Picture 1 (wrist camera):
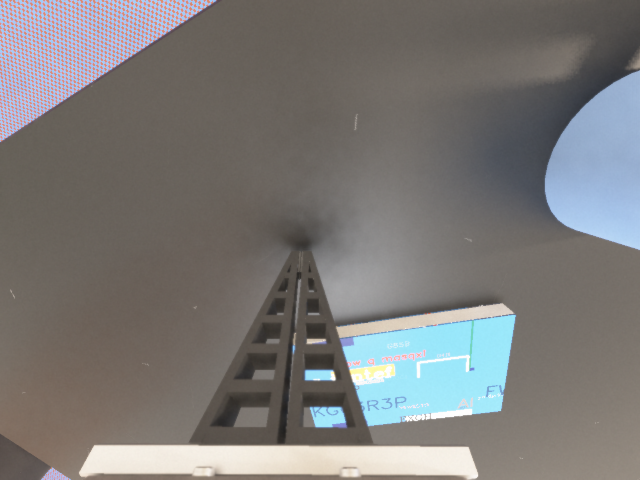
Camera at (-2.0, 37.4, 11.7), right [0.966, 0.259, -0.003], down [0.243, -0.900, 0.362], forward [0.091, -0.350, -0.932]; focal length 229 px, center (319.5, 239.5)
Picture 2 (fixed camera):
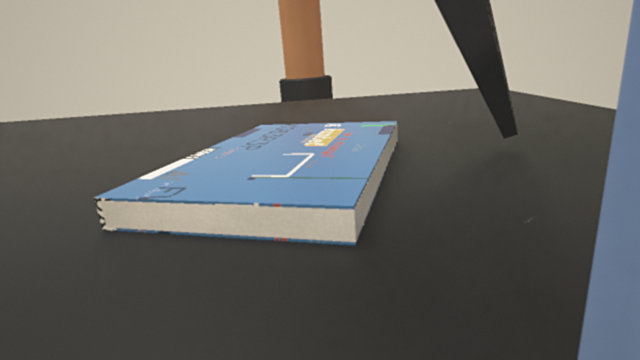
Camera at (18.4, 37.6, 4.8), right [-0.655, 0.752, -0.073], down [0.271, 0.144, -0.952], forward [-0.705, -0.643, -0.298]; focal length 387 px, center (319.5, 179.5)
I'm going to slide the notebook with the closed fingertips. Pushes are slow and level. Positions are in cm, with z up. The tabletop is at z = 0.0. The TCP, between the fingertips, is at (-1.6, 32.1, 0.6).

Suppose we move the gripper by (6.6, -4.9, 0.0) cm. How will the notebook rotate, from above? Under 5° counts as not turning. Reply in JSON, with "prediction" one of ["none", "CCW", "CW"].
{"prediction": "none"}

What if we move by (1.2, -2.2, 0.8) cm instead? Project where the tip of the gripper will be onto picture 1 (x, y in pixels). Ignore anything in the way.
(312, 302)

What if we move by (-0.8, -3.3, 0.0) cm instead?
(276, 301)

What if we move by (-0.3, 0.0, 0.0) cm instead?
(296, 253)

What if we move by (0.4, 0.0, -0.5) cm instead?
(309, 252)
